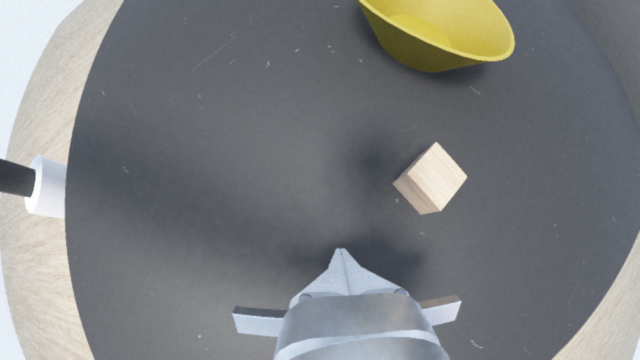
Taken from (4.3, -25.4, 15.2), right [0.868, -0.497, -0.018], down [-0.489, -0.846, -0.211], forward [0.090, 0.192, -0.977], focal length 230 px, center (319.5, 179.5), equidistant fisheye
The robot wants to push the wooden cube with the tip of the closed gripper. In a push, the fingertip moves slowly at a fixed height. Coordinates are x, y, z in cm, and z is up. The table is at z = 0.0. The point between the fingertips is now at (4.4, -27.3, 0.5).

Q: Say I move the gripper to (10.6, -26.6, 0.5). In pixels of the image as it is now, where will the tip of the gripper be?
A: (412, 194)

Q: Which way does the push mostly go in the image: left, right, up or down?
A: right

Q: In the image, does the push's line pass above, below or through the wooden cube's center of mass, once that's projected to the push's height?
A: Through it

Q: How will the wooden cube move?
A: It slides along with almost no turn.
